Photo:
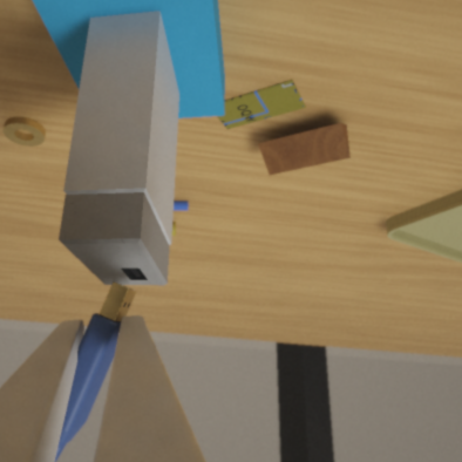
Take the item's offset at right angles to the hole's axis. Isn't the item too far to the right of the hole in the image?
No

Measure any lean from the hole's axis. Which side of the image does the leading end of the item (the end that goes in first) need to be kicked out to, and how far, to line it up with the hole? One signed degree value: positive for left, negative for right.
19°

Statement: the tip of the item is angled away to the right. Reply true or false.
true

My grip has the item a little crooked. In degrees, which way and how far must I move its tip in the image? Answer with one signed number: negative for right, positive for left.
19°

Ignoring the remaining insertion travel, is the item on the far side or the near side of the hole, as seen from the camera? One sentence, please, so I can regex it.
It is on the near side.

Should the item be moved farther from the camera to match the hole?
Yes

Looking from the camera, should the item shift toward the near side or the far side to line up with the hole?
Far side

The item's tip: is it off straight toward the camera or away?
Toward, by 16°.
